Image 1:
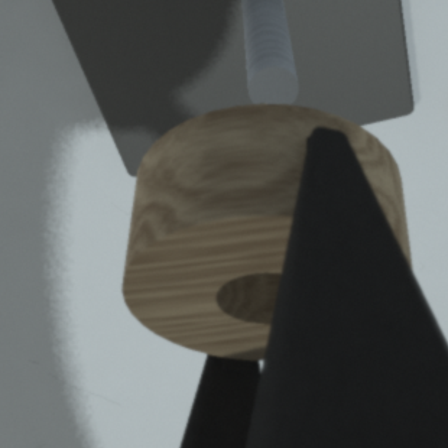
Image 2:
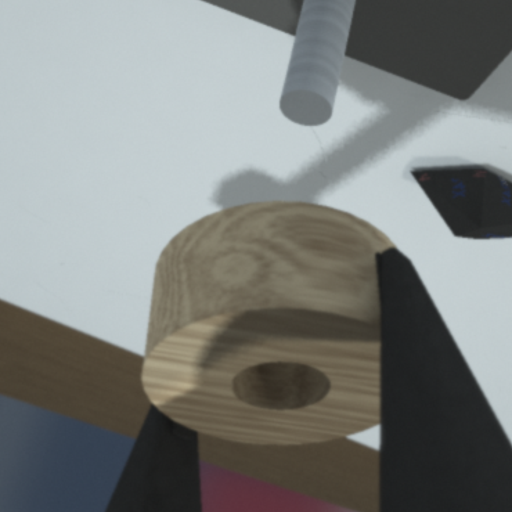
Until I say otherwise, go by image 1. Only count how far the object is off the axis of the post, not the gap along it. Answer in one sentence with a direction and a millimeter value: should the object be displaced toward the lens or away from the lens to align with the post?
It should be displaced 1.1 mm away from the lens.
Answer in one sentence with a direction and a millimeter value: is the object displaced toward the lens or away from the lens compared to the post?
It is displaced 1.1 mm toward the lens.
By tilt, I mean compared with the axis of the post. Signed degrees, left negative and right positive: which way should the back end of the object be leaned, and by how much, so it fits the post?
+5°
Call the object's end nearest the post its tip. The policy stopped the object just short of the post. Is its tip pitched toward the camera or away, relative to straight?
Its tip is pitched toward the camera.
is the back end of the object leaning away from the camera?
yes
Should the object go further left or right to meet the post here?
right
